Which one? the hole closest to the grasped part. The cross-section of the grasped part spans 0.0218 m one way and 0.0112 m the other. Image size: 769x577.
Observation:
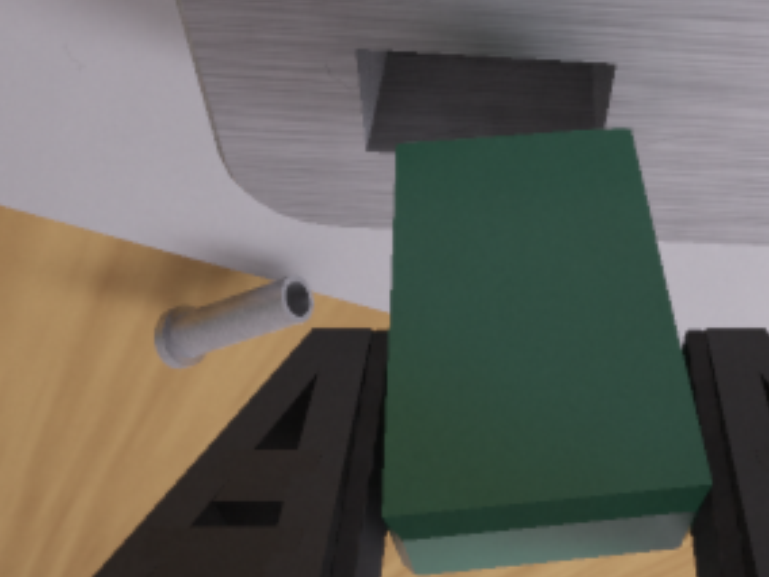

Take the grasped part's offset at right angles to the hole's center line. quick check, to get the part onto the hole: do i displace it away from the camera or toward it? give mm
toward the camera, 2.3 mm

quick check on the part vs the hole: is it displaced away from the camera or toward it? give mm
away from the camera, 2.3 mm

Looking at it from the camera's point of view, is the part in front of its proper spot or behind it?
behind

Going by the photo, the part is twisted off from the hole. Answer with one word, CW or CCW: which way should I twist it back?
CW

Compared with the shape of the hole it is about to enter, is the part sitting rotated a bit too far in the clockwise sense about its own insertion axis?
No

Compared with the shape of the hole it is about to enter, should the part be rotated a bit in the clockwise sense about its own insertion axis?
Yes

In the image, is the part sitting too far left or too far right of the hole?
Right

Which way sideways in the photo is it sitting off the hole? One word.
right

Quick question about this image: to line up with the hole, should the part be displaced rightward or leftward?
It should be displaced leftward.

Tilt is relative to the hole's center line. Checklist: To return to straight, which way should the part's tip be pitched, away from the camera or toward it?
The tip should be pitched 3° away from the camera.

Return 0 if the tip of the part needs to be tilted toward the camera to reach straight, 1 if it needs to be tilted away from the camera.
1

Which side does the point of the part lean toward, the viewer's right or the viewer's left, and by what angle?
The viewer's left, 6°

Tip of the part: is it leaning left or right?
Left.
